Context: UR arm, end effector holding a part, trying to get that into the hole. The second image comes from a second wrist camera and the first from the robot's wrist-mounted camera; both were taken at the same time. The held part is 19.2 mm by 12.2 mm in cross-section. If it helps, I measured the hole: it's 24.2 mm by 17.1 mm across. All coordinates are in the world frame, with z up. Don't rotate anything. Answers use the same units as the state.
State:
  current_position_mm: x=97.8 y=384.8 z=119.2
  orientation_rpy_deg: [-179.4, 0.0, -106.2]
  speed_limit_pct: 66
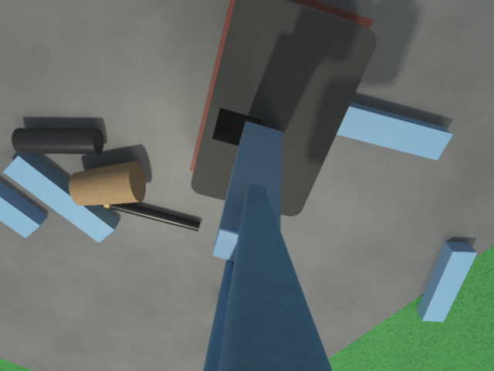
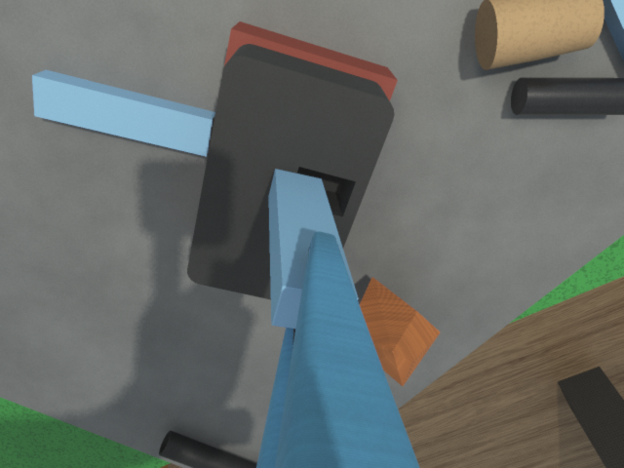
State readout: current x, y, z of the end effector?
x=97.8 y=384.8 z=119.2

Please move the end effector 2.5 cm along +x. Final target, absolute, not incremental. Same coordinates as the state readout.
x=122.8 y=384.8 z=119.2

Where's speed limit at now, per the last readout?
66%
